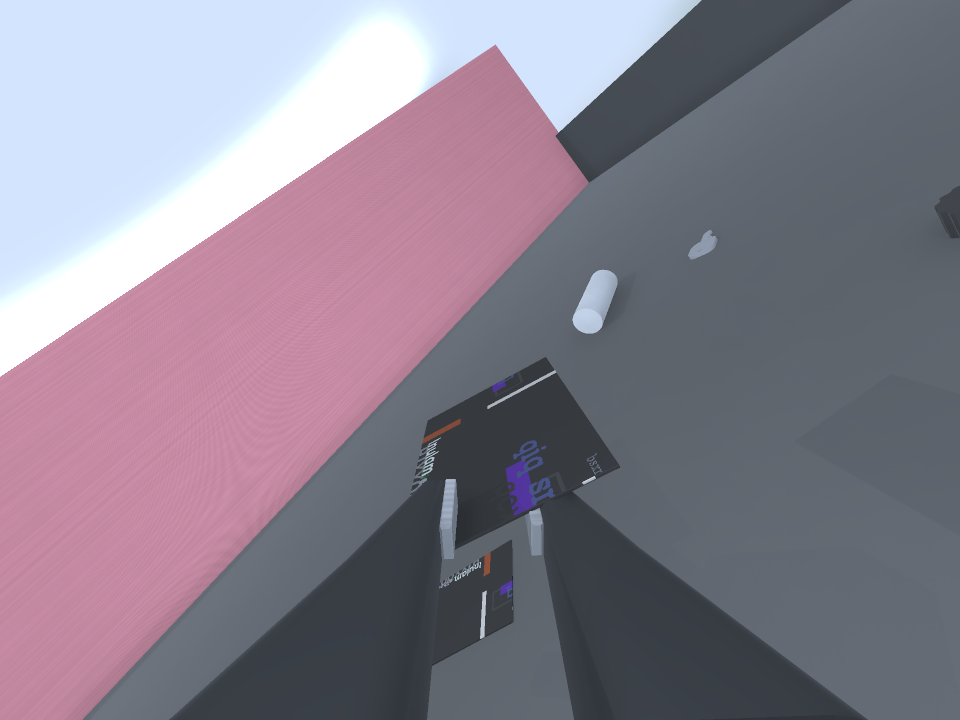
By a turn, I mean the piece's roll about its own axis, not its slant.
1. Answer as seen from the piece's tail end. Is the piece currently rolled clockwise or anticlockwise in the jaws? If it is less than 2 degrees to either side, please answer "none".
anticlockwise
